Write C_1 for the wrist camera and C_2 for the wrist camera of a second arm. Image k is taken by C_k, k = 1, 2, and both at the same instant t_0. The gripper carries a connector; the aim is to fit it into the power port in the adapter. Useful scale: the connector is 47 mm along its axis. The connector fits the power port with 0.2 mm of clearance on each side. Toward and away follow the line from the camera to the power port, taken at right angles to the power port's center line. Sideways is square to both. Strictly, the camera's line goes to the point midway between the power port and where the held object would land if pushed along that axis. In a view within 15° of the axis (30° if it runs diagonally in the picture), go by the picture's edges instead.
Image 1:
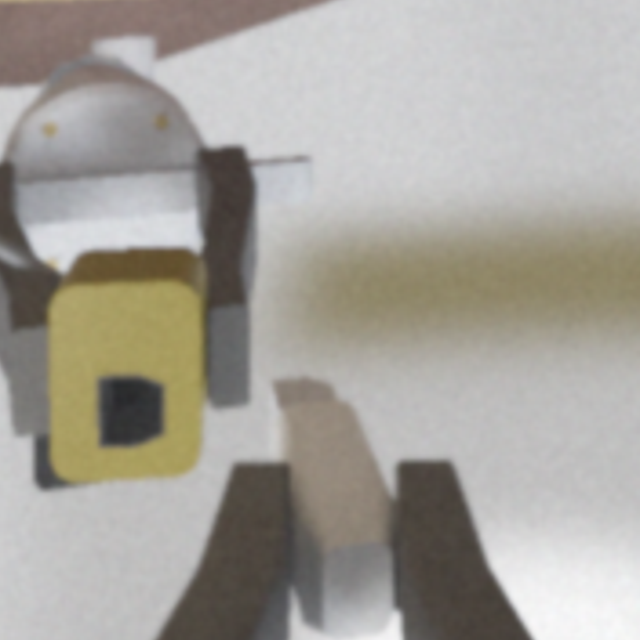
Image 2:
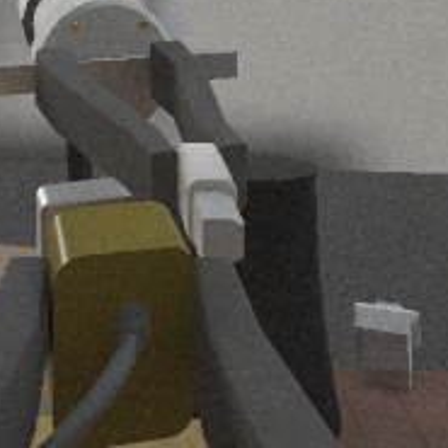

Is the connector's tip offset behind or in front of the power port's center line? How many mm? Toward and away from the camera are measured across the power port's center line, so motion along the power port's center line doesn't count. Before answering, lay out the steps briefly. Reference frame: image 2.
Tip at [223, 242], power port at [114, 264]
Gap along the axis ≈ 18.2 mm
Pushed straight in, it lands at [248, 283]
Its miss has a component of 83.4 px away from the viewer
Scale that way ≈ 4.14 px/mm
Offset = 83.4 / 4.14 = 20.1 mm
Answer: behind, 20.1 mm
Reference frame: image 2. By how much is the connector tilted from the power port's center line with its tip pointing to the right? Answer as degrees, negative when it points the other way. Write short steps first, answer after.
Tip at [223, 242]
30 mm back along its center line: [202, 188]
If it were straight, that would be at [191, 189]
The difference has a component of 10.4 px to the right
At about 3.34 px/mm, that's 10.4 / 3.34 = 3.1 mm
Its tail end leans asin(3.1 / 30) = 6° that way, so its tip points to the left
Answer: -6
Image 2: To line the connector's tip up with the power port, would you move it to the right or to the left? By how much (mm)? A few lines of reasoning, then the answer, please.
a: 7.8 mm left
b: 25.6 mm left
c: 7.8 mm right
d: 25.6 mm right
Tip at [223, 242], power port at [114, 264]
Gap along the axis ≈ 18.2 mm
Pushed straight in, it lands at [248, 283]
Its miss has a component of 113.9 px to the right
Scale that way ≈ 4.45 px/mm
Offset = 113.9 / 4.45 = 25.6 mm
Answer: b
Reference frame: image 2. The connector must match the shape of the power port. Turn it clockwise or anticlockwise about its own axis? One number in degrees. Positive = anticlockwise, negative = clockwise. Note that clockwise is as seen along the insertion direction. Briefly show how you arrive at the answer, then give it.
Across its tip, its midline runs from [202, 242] to [244, 241]
Matched to the power port, that would run from [202, 242] to [244, 241]
So it's rolled about 0°
Answer: 0
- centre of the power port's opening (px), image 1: [131, 410]
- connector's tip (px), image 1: [301, 411]
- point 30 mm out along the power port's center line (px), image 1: [109, 504]
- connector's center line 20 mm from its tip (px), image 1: [321, 474]
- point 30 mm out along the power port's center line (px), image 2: [96, 201]
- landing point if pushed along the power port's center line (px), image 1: [297, 363]
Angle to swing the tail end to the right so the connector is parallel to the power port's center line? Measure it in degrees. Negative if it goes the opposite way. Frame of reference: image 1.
-6
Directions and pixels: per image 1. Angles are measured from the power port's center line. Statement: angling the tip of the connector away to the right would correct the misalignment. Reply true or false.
true
